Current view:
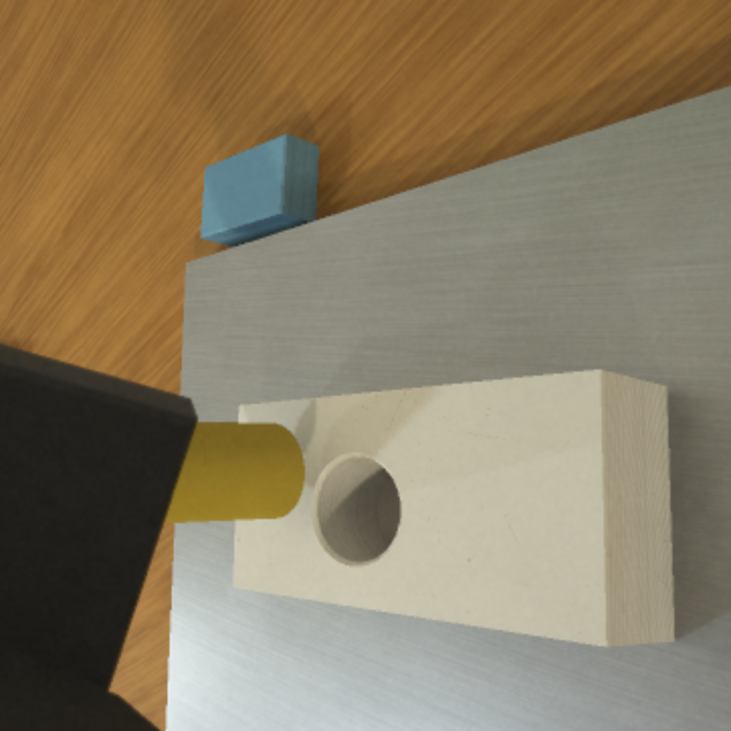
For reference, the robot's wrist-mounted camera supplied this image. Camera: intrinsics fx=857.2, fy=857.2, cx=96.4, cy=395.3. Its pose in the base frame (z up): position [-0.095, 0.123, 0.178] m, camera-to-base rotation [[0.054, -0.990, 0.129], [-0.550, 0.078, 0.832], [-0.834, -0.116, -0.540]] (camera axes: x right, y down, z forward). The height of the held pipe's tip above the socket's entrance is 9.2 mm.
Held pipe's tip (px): (272, 470)
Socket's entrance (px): (353, 508)
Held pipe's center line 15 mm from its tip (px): (216, 471)
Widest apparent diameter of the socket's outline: 105 px
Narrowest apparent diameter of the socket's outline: 83 px
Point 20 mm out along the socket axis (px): (285, 504)
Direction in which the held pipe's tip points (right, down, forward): [0.88, 0.03, 0.47]
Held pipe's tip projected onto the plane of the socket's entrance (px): (301, 473)
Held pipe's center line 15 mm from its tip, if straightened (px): (220, 465)
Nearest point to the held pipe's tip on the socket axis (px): (323, 506)
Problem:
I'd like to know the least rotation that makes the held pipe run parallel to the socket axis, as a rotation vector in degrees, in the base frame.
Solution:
[5, 4, 0]
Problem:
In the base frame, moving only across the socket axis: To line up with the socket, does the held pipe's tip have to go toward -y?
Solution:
Yes
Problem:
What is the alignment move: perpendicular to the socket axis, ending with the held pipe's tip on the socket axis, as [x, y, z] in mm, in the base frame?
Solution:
[-7.5, -14.9, 0.0]
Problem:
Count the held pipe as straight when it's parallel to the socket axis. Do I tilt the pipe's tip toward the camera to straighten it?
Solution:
No.
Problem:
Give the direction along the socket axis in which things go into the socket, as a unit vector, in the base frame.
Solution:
[0.00, 0.00, -1.00]
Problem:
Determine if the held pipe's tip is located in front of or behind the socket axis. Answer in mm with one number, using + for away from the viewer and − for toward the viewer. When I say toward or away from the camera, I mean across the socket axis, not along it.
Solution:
15
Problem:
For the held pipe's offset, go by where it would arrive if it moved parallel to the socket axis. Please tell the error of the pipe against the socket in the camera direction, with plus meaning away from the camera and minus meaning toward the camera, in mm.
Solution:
+15 mm
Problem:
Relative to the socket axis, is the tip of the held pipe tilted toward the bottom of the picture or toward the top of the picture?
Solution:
Up
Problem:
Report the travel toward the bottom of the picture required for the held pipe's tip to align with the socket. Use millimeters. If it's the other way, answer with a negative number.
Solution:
7
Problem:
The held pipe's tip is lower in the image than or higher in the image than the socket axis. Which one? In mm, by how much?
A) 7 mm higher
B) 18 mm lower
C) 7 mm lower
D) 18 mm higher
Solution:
A
